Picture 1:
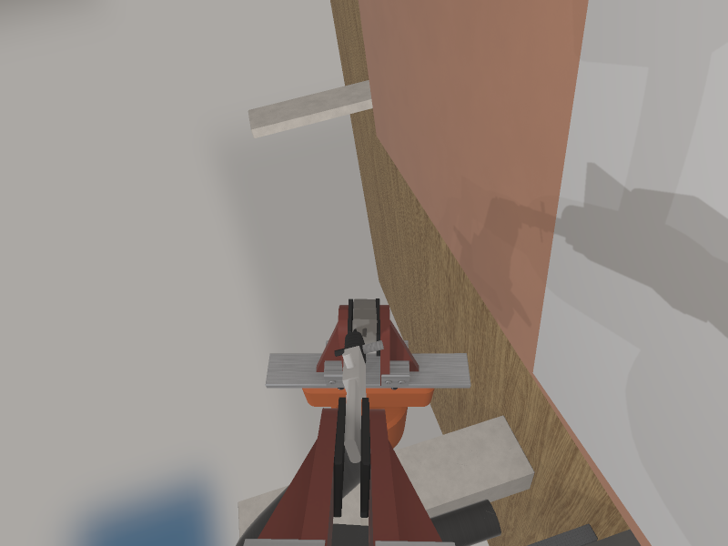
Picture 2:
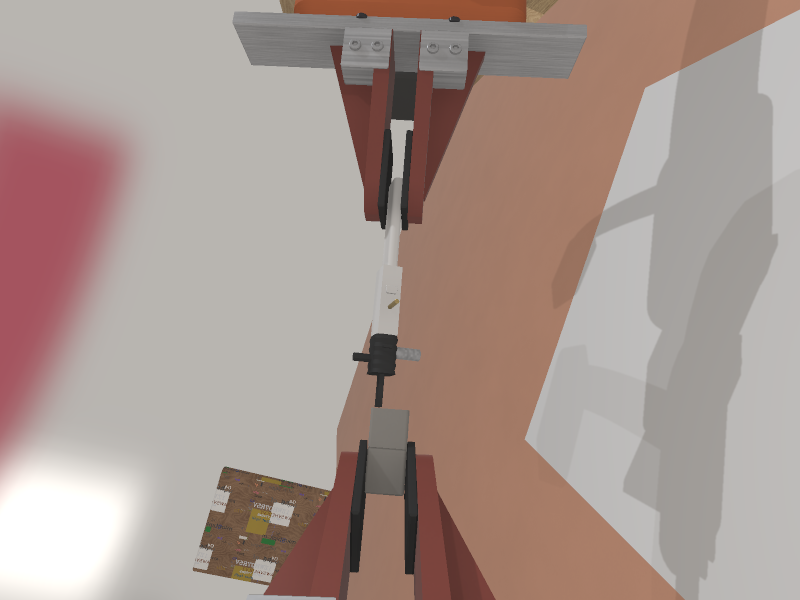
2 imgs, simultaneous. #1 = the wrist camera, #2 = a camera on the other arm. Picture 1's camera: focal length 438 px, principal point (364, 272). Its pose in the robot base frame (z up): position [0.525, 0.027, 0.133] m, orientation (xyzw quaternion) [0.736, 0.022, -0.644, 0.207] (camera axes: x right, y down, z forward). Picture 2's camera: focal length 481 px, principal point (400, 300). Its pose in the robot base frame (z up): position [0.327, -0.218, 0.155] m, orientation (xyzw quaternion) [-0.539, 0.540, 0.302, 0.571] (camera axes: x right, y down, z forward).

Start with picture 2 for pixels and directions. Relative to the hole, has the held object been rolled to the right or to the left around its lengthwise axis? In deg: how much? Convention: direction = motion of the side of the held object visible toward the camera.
Can't tell exactly from this view: probably between 3.0° right and 32.0° right. I'd look again from closer, or from another side.
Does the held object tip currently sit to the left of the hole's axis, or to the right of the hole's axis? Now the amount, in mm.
Left, 4.1 mm
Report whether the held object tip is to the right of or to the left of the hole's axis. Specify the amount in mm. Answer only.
Left, 4.1 mm
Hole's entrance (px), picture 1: (364, 332)
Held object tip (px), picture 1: (355, 332)
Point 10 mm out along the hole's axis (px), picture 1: (364, 343)
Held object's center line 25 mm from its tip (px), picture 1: (355, 360)
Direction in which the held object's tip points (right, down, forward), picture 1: [-0.01, -0.35, 0.94]
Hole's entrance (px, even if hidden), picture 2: (391, 409)
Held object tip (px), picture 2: (378, 407)
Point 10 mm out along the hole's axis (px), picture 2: (393, 377)
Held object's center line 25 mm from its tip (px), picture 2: (384, 328)
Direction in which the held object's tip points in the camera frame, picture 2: [-0.07, 0.96, -0.25]
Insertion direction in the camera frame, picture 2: [-0.07, 0.96, -0.25]
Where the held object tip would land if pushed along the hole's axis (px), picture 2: (377, 408)
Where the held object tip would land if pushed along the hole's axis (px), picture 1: (355, 331)
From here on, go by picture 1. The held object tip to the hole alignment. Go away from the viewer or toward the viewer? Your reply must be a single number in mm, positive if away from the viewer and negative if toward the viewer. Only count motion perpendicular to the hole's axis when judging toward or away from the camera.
+0.4
